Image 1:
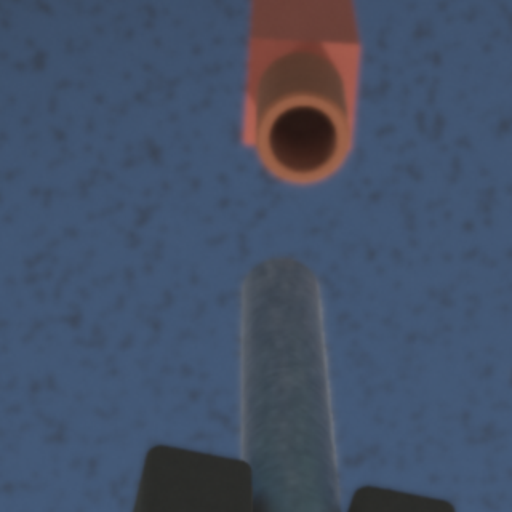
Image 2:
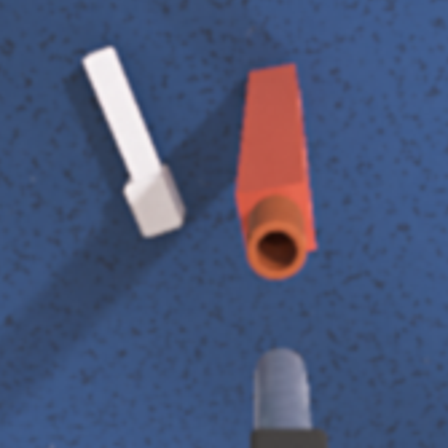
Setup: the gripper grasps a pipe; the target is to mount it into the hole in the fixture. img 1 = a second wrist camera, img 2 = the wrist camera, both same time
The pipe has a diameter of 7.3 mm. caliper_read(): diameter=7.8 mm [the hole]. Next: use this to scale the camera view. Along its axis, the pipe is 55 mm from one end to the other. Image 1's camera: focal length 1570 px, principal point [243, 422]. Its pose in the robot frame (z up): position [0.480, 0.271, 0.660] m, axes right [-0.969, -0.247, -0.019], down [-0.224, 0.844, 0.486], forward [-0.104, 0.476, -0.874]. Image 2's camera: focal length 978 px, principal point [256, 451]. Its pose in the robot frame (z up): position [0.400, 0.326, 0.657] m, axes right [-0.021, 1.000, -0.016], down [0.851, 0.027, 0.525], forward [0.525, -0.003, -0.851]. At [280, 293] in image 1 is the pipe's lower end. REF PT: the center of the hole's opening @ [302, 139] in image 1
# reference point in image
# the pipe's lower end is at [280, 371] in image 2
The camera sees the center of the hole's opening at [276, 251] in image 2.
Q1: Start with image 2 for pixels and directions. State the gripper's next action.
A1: Move the pipe 1 mm left and 3 mm to the near side. Then slide it straight in.
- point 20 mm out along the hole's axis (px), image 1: [305, 202]
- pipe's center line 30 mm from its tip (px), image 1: [288, 468]
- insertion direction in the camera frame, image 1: [0.02, -0.49, 0.87]
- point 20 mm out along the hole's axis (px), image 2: [276, 294]
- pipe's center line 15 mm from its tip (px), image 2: [282, 420]
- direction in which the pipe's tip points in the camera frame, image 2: [0.00, -0.50, 0.86]
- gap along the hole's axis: 43 mm
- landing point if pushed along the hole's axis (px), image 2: [279, 265]
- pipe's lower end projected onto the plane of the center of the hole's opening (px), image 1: [279, 138]
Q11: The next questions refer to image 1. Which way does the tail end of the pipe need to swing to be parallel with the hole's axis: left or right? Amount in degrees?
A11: left, 1°
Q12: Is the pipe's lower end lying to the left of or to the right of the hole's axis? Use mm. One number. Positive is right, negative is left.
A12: -3
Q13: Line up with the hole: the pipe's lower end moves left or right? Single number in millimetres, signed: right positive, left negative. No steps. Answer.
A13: 3
